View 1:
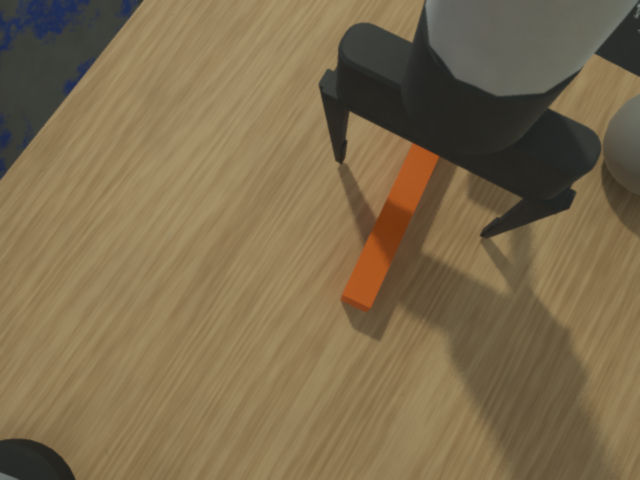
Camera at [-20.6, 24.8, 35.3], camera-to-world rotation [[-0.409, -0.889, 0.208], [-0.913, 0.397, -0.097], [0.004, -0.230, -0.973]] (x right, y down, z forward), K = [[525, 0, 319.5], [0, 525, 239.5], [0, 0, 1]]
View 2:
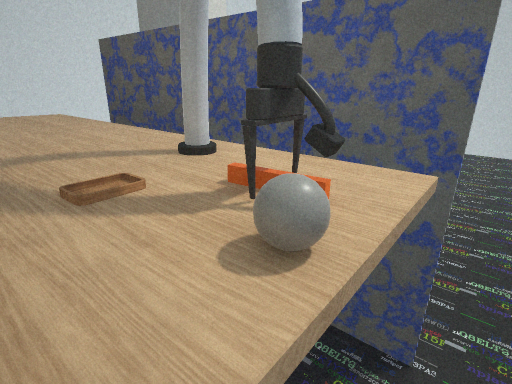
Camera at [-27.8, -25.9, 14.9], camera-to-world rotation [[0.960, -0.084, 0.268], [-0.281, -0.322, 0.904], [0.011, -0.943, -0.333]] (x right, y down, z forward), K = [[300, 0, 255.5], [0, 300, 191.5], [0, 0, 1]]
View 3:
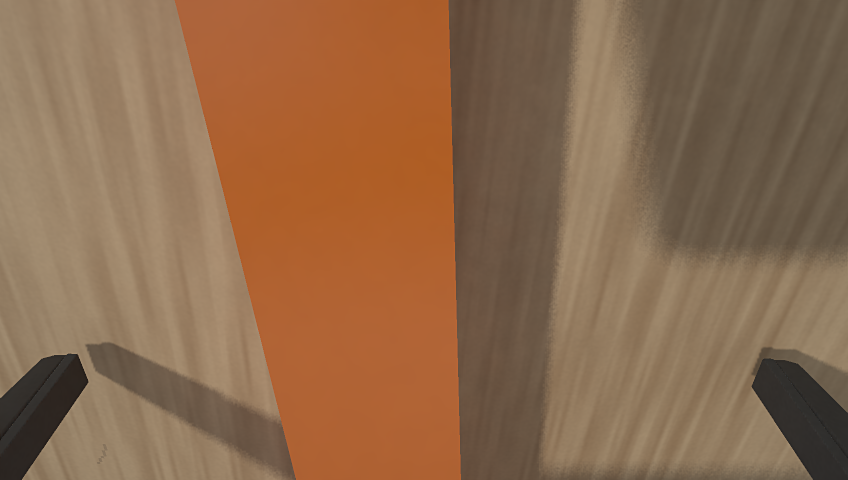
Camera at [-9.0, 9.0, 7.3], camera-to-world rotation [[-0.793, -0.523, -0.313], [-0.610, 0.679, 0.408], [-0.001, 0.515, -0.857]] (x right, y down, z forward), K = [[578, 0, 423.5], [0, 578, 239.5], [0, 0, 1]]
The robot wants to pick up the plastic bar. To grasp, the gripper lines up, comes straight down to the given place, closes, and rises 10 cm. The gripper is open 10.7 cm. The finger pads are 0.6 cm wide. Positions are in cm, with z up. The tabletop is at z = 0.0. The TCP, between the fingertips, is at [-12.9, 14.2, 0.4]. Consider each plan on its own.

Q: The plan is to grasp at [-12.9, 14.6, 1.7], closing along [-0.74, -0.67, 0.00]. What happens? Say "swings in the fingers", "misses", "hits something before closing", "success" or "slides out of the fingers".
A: success

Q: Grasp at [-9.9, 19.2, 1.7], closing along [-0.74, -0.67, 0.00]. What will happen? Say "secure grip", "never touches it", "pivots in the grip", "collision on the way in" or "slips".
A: collision on the way in

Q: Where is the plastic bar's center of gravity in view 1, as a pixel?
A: [405, 193]

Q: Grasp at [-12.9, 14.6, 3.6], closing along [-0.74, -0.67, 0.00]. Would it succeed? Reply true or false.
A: false

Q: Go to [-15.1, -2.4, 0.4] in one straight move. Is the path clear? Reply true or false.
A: false

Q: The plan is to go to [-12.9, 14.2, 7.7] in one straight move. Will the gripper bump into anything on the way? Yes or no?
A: No

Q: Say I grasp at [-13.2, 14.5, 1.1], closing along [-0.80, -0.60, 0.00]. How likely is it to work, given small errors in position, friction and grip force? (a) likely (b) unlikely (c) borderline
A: a

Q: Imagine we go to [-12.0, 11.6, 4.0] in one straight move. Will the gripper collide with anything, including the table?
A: No

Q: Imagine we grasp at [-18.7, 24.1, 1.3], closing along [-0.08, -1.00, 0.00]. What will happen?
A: A finger catches its edge, and pushes it aside.

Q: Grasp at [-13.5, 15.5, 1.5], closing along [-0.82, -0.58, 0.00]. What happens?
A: It's held firmly, and lifts cleanly.

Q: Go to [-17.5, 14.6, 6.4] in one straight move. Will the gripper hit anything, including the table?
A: No.

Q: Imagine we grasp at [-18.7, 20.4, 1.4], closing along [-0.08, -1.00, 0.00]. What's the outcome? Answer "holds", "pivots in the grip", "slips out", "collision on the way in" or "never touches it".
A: slips out

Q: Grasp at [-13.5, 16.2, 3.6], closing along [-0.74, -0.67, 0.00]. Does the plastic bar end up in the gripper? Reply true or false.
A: false

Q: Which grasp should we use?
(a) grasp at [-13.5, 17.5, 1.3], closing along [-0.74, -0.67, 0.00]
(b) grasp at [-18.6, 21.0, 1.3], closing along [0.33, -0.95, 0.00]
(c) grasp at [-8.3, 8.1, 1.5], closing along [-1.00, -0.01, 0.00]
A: (a)
